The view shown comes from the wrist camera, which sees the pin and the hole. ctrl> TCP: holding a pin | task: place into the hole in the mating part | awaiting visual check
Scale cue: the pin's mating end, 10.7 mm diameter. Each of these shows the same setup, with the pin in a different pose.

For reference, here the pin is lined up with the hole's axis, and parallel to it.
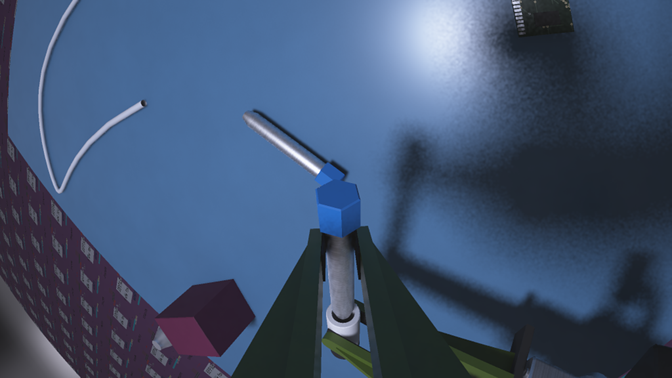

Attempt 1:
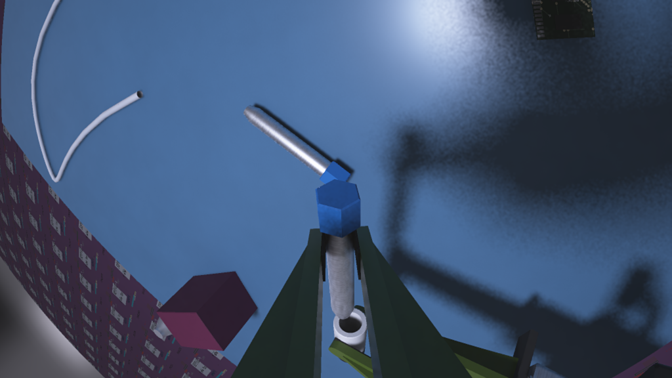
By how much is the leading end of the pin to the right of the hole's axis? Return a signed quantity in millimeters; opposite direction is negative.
-3
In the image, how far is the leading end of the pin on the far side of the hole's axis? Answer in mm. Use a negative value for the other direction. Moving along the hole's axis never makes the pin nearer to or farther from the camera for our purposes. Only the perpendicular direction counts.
4
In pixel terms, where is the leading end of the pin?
(343,312)
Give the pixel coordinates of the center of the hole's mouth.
(350,322)
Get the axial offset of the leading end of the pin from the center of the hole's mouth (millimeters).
2

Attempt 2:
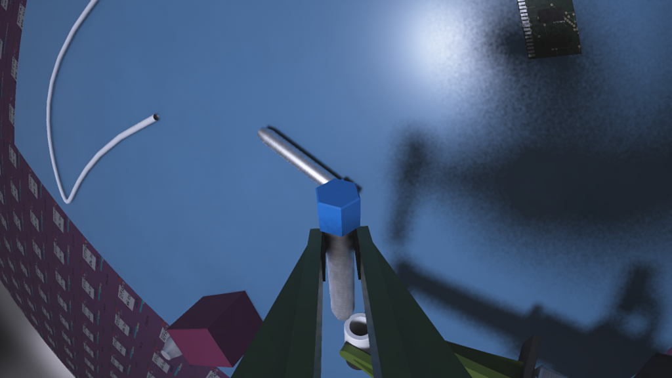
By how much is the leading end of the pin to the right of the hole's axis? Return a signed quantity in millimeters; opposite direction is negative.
-8
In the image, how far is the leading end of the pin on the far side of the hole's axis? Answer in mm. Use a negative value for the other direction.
1
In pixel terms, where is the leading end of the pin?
(343,314)
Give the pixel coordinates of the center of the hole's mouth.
(360,326)
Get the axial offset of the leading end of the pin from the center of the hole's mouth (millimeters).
10

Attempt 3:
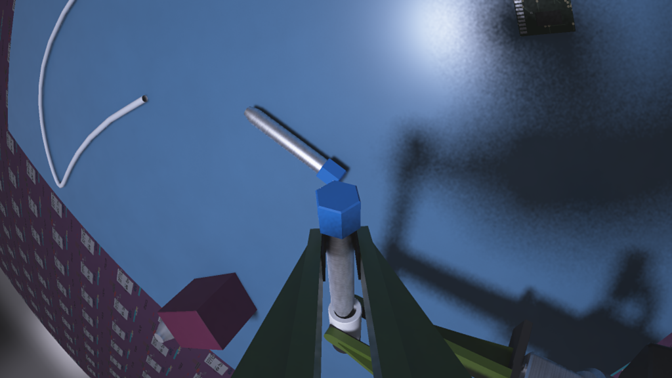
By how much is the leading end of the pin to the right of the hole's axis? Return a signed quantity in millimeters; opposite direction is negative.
-1
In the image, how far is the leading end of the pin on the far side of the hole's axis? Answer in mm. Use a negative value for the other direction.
-2
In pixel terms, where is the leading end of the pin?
(343,310)
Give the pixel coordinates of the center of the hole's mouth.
(345,308)
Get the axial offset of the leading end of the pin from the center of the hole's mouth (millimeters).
2
